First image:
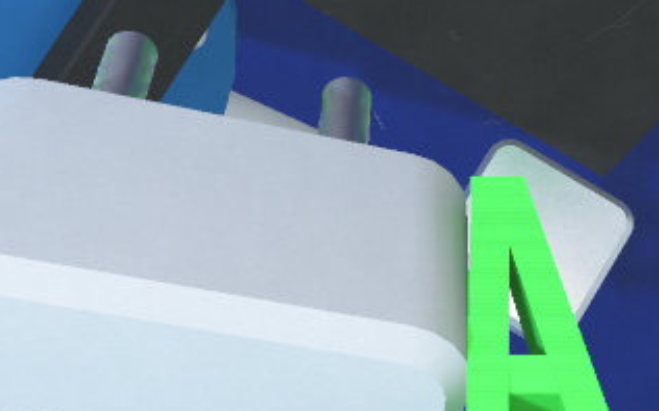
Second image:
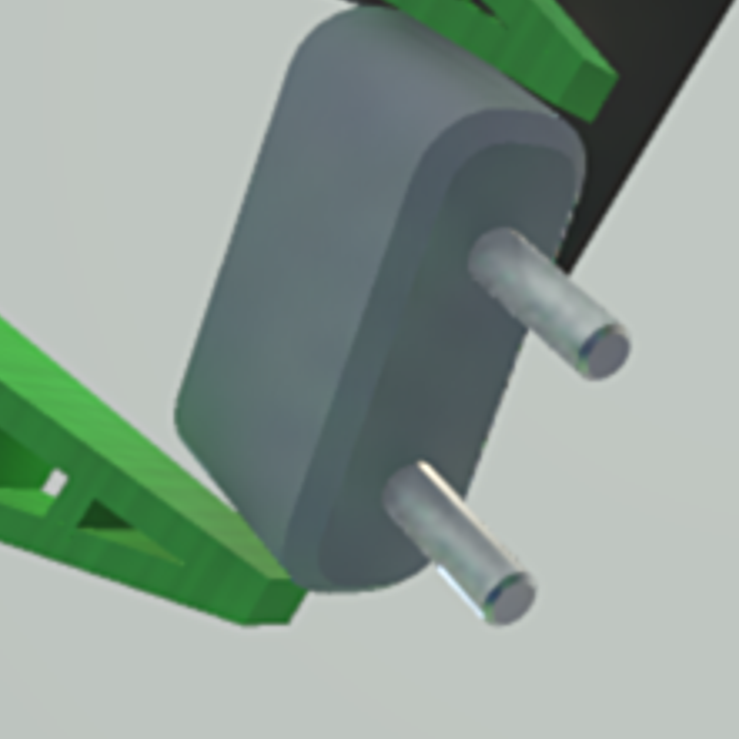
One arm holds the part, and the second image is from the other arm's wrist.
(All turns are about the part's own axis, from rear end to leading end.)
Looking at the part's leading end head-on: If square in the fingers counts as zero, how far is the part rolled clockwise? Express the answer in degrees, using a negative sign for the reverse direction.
-16
